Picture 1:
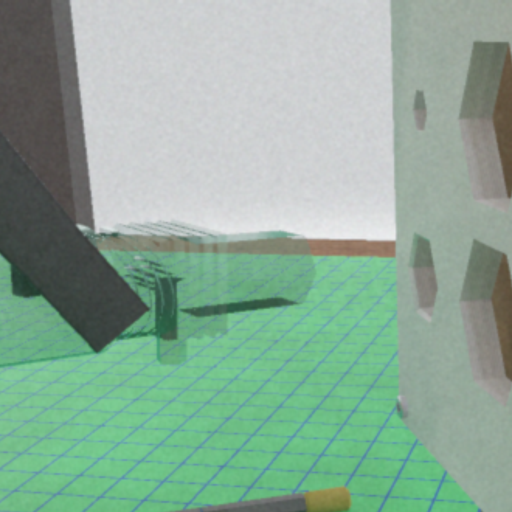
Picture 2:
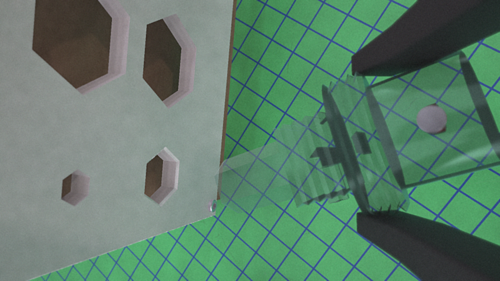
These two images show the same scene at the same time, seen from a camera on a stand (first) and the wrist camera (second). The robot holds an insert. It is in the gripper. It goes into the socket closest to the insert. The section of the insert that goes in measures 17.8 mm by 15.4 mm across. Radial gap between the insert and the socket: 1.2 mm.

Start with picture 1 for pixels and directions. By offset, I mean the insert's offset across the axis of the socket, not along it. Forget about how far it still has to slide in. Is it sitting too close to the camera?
Yes
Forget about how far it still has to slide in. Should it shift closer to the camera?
No
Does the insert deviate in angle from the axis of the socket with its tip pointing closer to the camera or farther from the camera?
farther
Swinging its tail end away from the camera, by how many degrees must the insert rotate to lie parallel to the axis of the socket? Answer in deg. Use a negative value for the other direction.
24
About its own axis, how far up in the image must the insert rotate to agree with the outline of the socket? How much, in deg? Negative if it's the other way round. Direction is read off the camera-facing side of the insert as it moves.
0
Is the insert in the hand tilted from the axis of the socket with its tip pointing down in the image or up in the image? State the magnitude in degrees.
1 degree up
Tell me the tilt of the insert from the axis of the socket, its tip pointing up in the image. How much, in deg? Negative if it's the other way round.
1
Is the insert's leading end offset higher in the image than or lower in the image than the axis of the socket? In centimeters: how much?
0.5 cm higher
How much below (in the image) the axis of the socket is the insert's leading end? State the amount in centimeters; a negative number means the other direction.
-0.5
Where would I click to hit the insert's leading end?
(294,266)
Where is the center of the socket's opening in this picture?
(422,277)
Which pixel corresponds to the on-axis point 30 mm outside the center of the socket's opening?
(297,288)
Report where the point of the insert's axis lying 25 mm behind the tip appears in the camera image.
(196,276)
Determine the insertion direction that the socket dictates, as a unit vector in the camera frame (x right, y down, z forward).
[0.95, -0.11, 0.28]
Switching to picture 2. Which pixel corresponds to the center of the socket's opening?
(163,177)
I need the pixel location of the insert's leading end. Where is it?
(230,187)
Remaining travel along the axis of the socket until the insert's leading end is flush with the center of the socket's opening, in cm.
3.1 cm
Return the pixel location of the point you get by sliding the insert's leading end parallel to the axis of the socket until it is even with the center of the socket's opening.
(154,175)
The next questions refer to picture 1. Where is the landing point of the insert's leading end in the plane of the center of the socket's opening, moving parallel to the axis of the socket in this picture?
(423,255)
